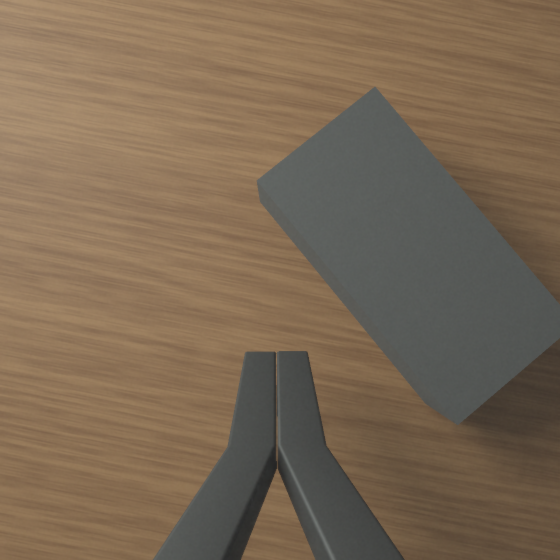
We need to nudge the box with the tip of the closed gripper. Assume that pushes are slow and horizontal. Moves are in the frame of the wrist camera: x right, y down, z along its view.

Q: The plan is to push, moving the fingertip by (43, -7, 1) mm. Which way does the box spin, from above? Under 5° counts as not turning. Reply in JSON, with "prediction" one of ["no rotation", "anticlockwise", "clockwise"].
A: {"prediction": "anticlockwise"}
